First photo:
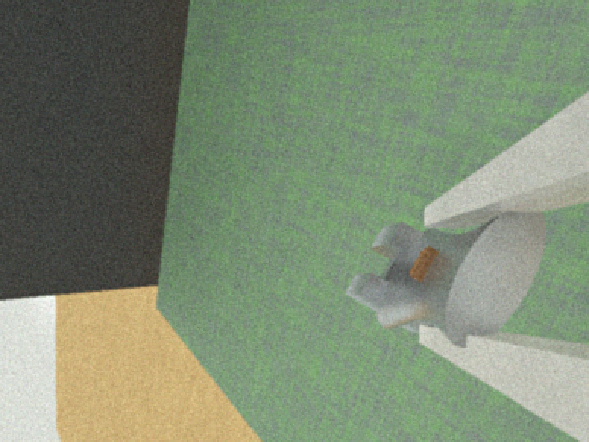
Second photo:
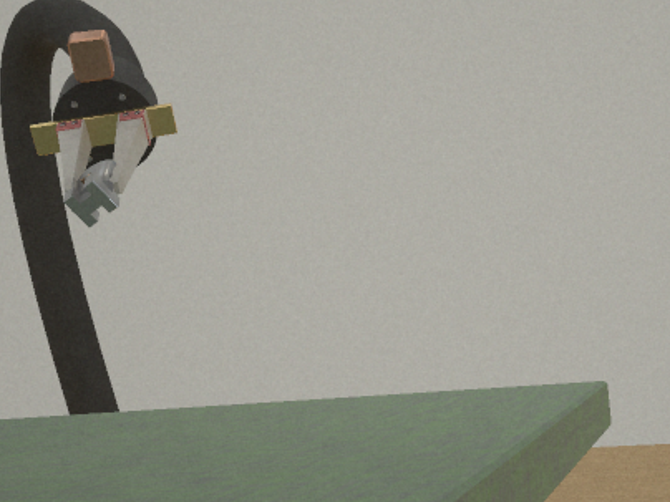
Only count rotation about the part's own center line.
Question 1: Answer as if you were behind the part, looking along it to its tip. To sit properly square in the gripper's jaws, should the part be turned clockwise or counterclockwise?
Counterclockwise
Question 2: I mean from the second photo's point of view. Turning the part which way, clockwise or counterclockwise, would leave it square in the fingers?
Clockwise
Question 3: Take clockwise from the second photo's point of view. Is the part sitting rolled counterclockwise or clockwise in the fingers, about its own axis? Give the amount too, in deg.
Counterclockwise, 28 degrees
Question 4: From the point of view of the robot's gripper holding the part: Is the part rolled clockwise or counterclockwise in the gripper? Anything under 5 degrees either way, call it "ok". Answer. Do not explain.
Clockwise
